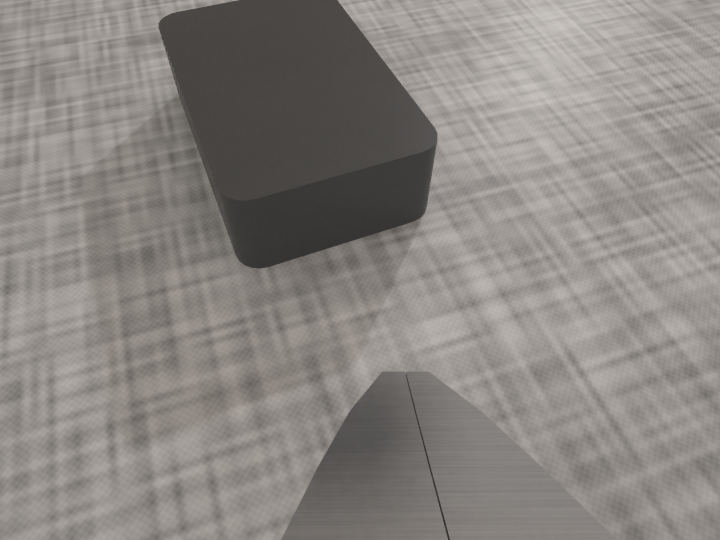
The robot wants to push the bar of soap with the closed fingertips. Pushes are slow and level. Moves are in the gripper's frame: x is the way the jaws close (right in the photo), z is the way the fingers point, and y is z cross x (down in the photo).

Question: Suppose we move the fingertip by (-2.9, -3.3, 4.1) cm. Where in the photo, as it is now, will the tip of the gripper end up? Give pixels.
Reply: (275, 210)

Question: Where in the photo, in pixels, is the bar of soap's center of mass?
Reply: (288, 111)

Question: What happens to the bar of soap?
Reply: It slides, and turns clockwise by about 10° (seen from above).

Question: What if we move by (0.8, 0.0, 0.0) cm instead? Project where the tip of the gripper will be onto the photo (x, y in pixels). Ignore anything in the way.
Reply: (445, 409)
